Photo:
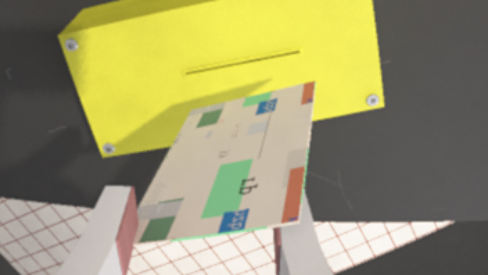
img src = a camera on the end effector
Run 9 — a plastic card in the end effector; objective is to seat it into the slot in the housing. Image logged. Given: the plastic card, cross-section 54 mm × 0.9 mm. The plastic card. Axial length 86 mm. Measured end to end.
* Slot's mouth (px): (242, 62)
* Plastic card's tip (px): (251, 96)
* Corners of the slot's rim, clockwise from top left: (186, 72), (297, 50), (298, 53), (187, 74)
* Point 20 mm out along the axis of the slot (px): (241, 81)
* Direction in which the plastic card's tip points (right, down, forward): [0.17, -0.39, 0.90]
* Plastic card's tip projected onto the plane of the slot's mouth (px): (250, 65)
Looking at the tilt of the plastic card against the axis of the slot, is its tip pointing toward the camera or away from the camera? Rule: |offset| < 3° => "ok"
ok
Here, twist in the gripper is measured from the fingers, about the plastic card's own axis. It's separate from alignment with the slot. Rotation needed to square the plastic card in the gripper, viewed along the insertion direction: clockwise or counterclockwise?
Clockwise
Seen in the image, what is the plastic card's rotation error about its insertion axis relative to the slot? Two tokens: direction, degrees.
anticlockwise 7
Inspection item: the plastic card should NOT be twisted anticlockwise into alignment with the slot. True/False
True
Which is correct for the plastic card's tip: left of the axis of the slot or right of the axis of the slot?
Right
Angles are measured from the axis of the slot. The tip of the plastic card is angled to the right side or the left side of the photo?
It is angled to the right side.
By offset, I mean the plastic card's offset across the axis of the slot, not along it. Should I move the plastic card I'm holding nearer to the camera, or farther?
I should move it nearer.
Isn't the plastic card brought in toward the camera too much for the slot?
No
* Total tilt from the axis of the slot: 10°
